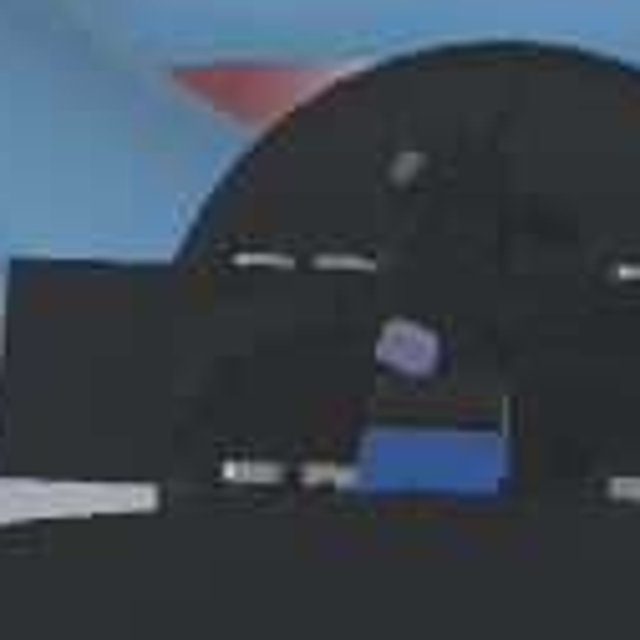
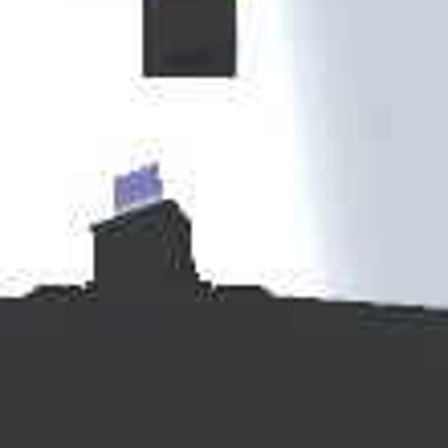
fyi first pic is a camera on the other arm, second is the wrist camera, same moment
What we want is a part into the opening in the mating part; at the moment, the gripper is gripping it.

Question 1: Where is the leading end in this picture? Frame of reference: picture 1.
(403, 362)

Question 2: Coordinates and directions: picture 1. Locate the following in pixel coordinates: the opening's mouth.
(444, 410)

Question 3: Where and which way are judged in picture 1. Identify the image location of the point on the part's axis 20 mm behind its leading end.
(446, 246)

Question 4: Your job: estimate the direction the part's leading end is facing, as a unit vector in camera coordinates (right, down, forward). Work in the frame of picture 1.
[-0.16, 0.31, -0.94]

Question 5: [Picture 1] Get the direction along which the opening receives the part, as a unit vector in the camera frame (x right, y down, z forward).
[-0.10, 0.33, -0.94]

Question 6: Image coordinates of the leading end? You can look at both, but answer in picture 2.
(138, 173)

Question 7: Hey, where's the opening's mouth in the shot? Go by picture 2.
(189, 59)

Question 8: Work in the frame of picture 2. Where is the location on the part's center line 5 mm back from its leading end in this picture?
(142, 227)

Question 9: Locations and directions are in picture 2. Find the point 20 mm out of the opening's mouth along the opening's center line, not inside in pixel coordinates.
(194, 263)

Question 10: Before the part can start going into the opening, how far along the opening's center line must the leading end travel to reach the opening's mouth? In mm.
15 mm

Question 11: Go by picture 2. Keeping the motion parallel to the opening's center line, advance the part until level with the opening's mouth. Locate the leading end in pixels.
(138, 21)

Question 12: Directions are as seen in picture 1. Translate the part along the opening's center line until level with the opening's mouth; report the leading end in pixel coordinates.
(377, 475)

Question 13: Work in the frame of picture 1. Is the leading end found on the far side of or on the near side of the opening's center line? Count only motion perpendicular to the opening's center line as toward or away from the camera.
Far side

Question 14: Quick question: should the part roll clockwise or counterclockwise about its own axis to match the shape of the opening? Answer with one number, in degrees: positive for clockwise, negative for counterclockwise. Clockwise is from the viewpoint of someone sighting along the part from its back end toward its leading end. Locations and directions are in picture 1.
25

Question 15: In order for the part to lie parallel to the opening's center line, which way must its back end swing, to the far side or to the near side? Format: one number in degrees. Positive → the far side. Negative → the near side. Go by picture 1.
0

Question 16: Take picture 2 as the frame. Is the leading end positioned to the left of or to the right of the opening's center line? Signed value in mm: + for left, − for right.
4
